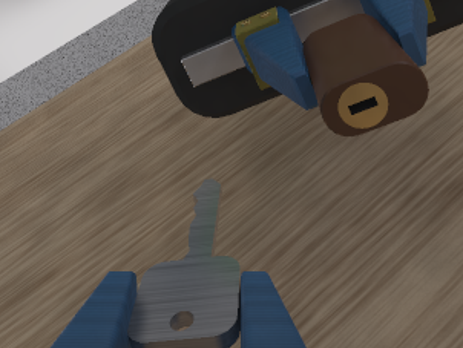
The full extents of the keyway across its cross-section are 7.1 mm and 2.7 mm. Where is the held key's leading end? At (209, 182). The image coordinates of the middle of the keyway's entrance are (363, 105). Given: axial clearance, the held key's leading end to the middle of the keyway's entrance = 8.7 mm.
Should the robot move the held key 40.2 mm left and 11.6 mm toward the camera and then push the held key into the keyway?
Not yet. That move goes the wrong way. Tilt the held key's rear end 2 degrees away from the camera, pivoting on its tip. Roll it 15 degrees counterclockwise, as seen from its rear end. Shift the held key 40.2 mm right and 11.6 mm toward the camera. Then push it straight in.
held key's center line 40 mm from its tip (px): (186, 311)
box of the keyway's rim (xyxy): [347, 95, 378, 115]
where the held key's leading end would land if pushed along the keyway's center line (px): (212, 163)
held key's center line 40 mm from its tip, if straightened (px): (189, 318)
